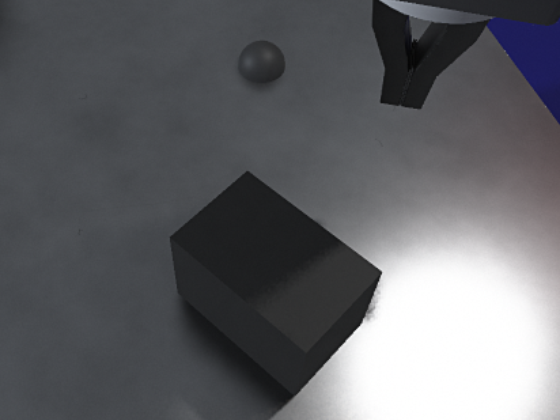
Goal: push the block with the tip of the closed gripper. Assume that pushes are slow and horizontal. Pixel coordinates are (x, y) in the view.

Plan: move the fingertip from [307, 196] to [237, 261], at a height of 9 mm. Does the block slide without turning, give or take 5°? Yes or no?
No
